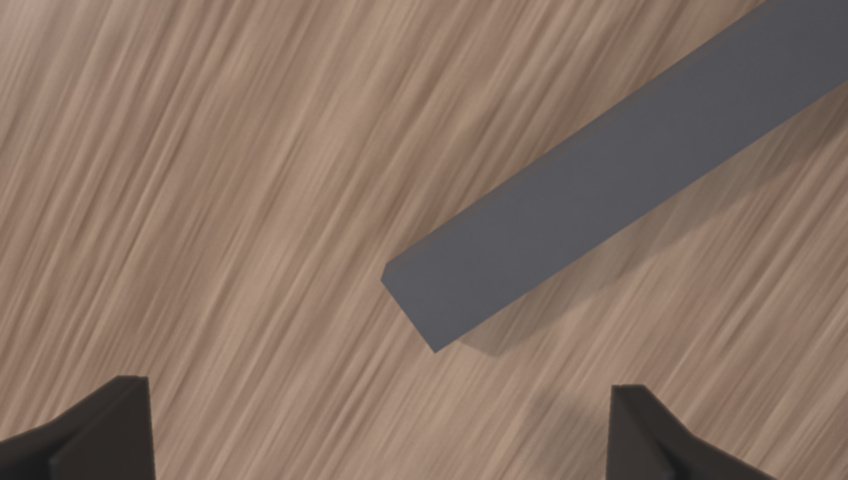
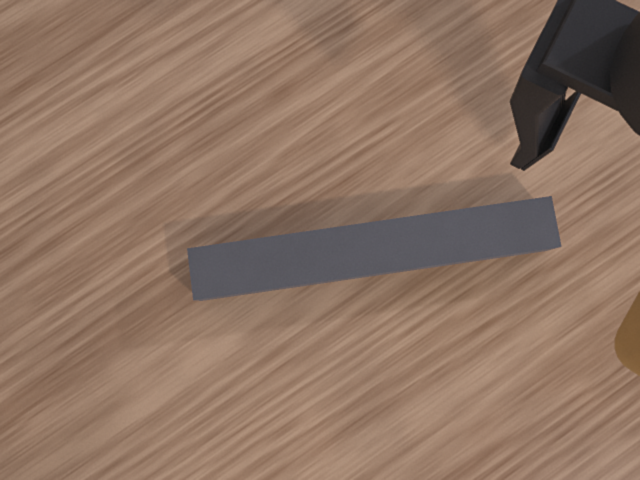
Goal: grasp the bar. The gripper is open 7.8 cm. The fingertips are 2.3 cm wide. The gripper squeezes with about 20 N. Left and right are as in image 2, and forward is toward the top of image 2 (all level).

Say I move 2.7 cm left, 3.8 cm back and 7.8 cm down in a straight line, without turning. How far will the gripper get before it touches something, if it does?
About 7.9 cm
